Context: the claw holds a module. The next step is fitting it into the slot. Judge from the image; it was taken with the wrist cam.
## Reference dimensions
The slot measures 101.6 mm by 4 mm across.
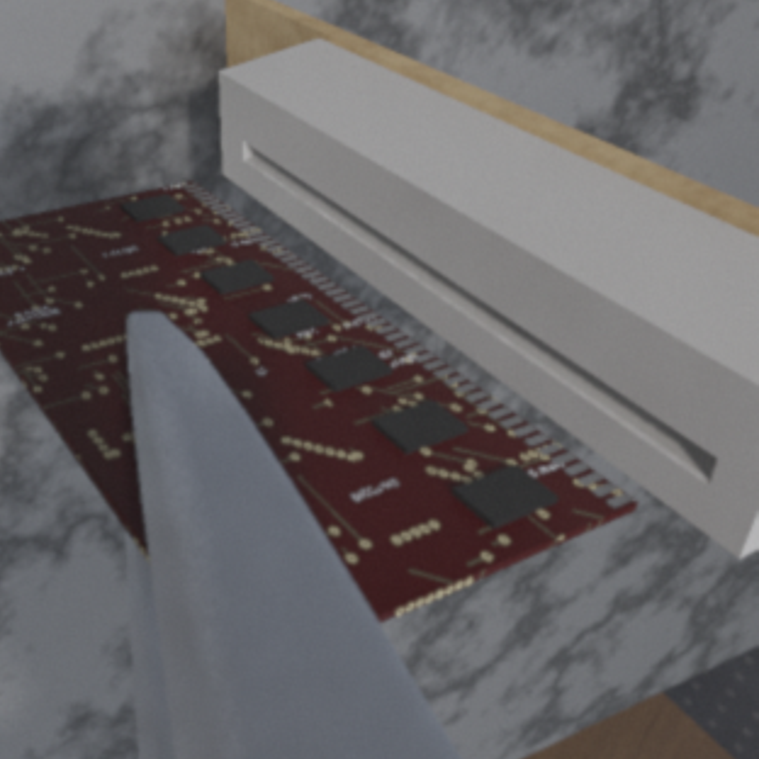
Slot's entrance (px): (415, 268)
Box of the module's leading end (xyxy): [199, 185, 620, 496]
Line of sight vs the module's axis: 50 degrees
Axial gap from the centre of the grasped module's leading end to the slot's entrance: 11.5 mm
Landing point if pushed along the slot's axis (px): (413, 281)
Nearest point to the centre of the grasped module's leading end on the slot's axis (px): (360, 290)
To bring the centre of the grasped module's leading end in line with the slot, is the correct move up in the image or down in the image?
Up
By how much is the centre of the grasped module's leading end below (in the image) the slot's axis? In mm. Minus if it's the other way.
1.9
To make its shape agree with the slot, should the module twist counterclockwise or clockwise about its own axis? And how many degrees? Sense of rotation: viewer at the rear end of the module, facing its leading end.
0 degrees
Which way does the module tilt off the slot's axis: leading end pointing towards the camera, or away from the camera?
Away
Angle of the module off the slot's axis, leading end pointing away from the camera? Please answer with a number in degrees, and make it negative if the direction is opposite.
9
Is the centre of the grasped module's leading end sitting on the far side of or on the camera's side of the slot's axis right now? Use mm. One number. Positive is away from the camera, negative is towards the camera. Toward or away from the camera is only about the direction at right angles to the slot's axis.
2.4
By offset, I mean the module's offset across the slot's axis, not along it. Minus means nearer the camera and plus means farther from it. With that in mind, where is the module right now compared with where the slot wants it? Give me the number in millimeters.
+2.4 mm
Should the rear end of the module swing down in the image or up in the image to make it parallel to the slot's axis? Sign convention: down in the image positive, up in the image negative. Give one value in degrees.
5
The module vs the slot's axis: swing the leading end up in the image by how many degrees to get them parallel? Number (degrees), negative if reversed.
5
